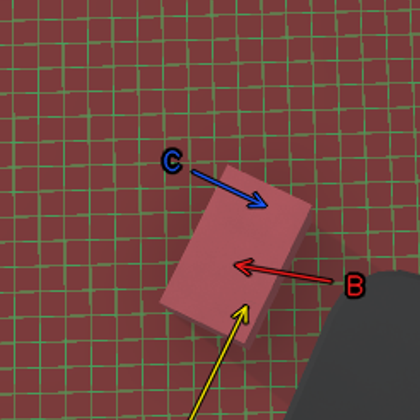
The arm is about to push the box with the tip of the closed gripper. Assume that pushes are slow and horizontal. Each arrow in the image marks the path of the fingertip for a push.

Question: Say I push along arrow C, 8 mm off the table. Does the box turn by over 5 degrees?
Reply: Yes

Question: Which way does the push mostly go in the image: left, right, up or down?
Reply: right

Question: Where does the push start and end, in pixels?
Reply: From (193, 171) to (264, 205)
